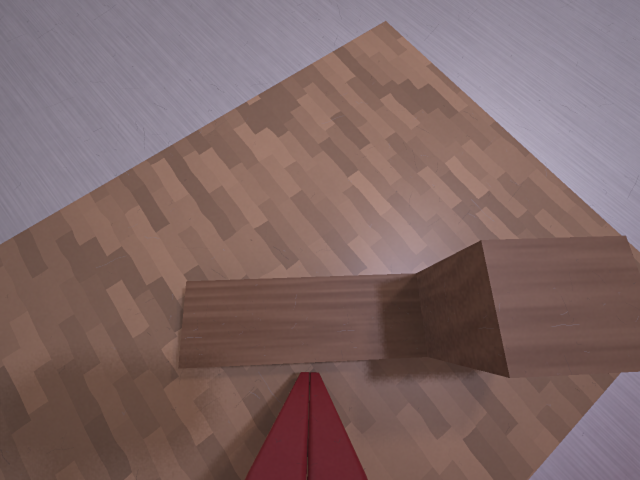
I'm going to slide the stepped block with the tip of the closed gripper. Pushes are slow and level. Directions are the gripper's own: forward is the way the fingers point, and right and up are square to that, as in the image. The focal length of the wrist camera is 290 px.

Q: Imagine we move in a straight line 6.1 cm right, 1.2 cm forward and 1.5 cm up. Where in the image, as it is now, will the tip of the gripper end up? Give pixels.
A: (431, 339)

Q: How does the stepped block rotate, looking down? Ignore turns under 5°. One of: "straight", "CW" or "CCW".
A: straight

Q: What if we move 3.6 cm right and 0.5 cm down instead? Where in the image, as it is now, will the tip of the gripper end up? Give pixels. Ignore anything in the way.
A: (382, 387)

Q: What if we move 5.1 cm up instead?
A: (312, 288)
